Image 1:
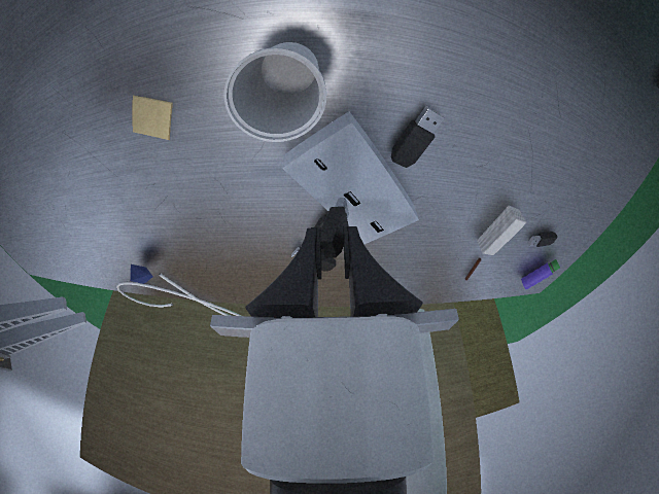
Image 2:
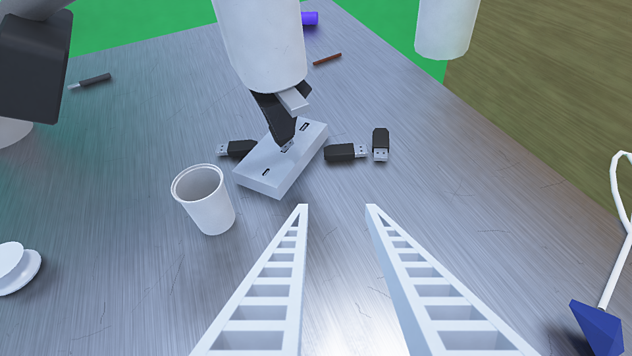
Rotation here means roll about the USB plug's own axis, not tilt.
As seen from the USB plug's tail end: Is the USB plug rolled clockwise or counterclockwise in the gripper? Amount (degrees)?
12 deg counterclockwise
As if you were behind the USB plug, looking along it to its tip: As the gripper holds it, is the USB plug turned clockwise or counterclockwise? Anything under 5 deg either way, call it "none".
counterclockwise
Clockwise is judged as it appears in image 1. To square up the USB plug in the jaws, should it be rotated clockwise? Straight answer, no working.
yes
